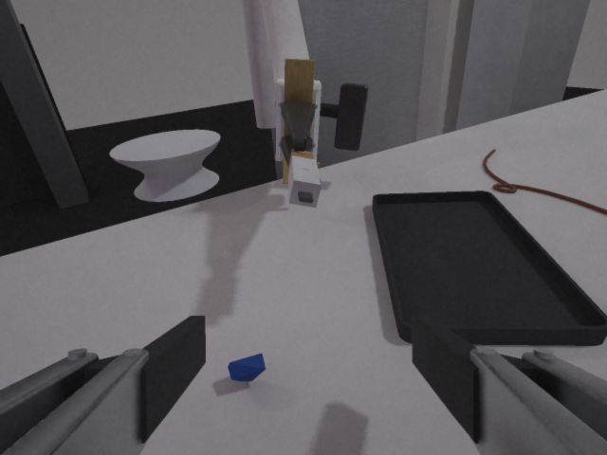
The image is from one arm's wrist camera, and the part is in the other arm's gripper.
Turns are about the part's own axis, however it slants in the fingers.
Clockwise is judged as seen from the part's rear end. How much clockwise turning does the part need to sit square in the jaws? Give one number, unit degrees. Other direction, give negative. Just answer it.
9.0
